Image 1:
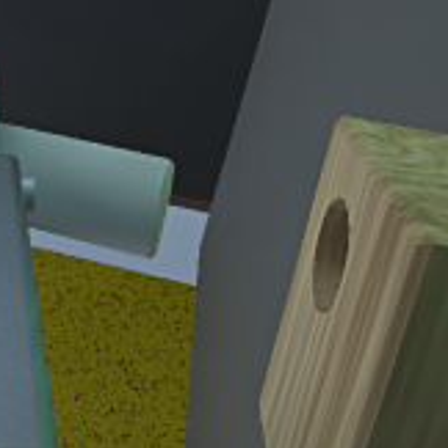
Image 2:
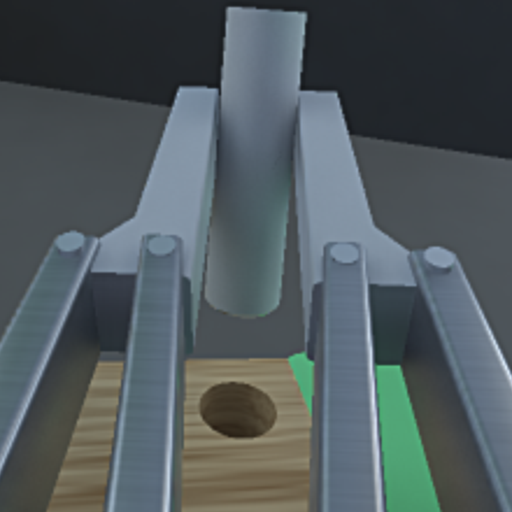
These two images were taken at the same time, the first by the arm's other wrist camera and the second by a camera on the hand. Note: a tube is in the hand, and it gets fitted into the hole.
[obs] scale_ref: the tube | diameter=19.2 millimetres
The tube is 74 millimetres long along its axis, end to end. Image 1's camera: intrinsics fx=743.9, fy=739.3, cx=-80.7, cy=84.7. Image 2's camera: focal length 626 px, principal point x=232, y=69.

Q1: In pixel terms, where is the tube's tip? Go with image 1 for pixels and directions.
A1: x=164, y=210
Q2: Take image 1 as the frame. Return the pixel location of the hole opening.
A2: x=329, y=254
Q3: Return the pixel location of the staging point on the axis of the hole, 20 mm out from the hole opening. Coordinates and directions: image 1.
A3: x=205, y=227
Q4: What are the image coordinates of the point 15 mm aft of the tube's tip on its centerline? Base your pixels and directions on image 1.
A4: x=85, y=191
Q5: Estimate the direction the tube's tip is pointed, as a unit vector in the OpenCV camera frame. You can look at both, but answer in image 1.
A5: [0.91, 0.19, -0.37]
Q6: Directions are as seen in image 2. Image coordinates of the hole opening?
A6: x=237, y=408
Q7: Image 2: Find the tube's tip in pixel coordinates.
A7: x=241, y=300
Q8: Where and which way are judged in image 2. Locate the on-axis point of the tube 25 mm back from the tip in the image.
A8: x=249, y=205
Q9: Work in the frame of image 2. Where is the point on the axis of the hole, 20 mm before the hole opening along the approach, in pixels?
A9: x=246, y=338
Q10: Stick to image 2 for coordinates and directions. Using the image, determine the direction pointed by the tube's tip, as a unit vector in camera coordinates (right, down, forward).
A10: [-0.08, 0.99, 0.10]
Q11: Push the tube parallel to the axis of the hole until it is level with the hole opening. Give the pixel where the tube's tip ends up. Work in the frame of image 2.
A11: x=230, y=393
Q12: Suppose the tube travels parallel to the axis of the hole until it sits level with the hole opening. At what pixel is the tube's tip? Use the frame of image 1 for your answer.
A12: x=322, y=245
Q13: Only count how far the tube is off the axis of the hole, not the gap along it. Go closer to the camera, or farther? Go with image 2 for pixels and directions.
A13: Closer.
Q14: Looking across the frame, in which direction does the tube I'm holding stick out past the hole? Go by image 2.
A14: To the left.
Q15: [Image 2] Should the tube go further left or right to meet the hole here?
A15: right
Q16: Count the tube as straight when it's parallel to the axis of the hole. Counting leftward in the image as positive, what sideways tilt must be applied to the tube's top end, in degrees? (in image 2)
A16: -2°
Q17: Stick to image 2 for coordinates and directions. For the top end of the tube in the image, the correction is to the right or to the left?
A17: right
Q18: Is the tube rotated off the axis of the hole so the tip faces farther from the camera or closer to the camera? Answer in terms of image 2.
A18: closer
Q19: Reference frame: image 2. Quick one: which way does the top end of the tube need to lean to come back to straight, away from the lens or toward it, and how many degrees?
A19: Toward the lens, 5°
